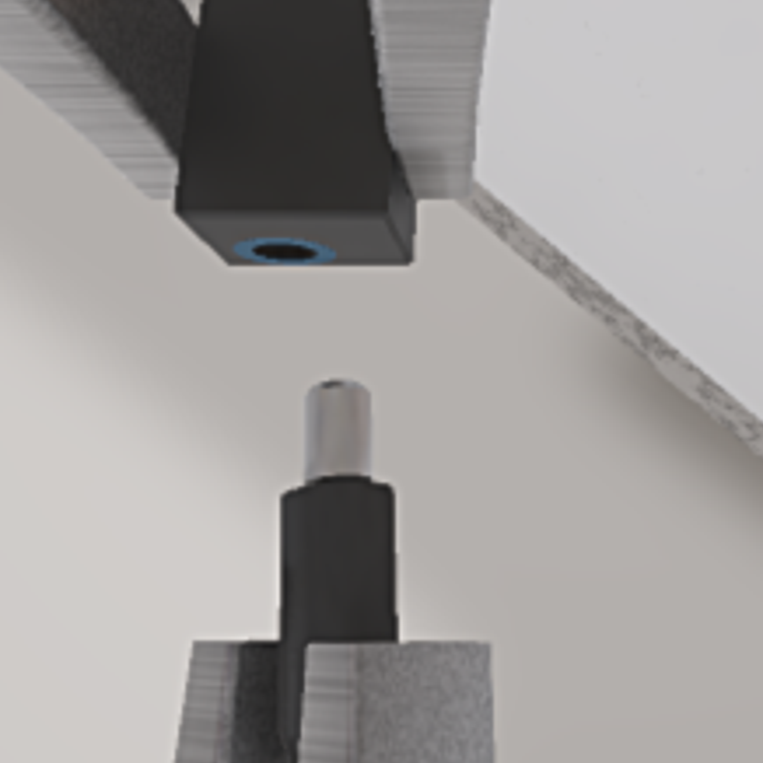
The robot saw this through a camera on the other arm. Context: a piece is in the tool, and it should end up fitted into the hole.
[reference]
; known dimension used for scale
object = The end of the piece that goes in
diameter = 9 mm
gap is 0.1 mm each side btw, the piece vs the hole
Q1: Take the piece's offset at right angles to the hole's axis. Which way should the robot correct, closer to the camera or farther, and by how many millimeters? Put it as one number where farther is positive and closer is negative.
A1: +7.3 mm
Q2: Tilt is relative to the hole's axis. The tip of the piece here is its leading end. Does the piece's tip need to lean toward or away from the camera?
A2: It needs to lean toward the camera.
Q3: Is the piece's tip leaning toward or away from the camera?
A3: It's leaning away from the camera.
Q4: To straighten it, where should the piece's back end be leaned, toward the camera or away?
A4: It should be leaned away from the camera.
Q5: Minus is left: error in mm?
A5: 8.7 mm
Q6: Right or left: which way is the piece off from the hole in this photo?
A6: It's off to the right.
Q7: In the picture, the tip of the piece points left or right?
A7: left
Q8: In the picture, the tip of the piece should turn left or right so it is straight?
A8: right
